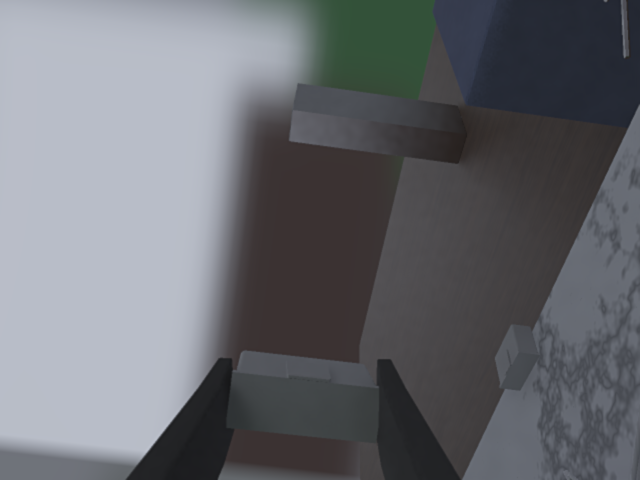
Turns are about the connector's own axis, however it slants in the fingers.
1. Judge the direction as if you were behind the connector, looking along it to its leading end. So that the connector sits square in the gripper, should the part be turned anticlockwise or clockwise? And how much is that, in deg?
Anticlockwise, 7 degrees

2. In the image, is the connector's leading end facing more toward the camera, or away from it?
Away
